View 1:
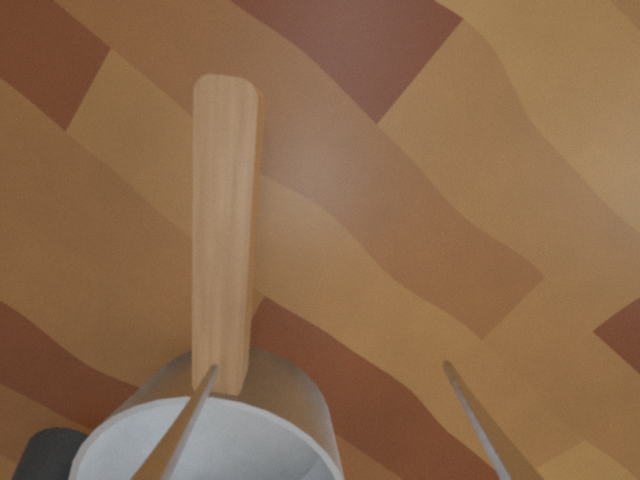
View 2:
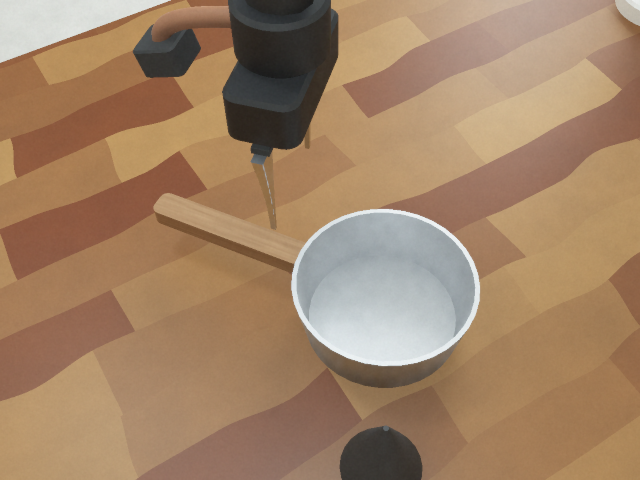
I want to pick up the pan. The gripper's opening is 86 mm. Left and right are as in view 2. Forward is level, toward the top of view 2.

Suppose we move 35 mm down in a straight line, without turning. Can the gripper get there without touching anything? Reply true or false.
false
